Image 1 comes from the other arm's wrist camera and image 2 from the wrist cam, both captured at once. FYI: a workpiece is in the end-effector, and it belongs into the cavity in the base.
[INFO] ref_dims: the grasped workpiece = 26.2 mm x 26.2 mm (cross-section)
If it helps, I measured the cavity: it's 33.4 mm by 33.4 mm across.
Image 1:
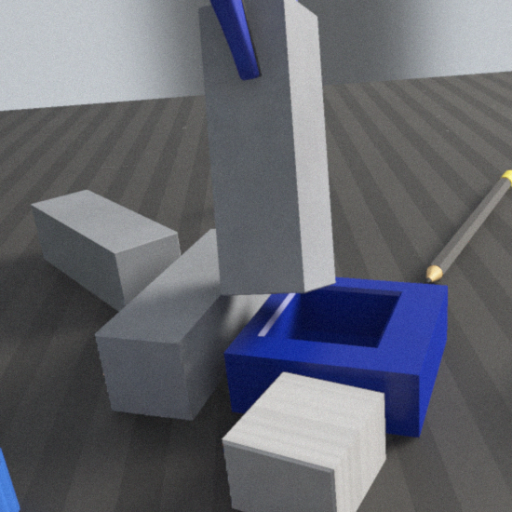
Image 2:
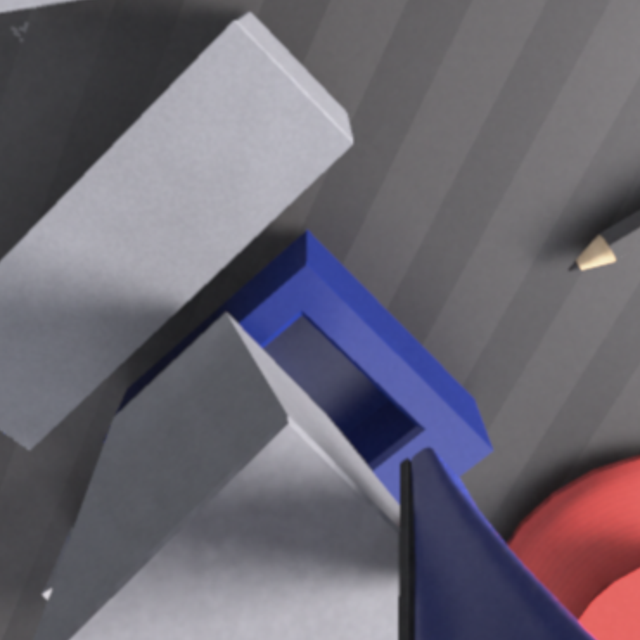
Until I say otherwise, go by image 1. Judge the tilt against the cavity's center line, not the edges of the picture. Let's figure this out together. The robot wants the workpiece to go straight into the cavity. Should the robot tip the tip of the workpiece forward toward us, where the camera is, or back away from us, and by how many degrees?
Back away from us, 21.1 degrees.
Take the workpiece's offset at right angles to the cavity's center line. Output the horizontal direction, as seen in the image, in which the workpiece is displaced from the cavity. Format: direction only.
left
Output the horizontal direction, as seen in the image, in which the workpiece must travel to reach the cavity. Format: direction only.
right
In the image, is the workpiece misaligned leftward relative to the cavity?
Yes
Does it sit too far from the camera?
Yes.
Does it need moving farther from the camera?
No.
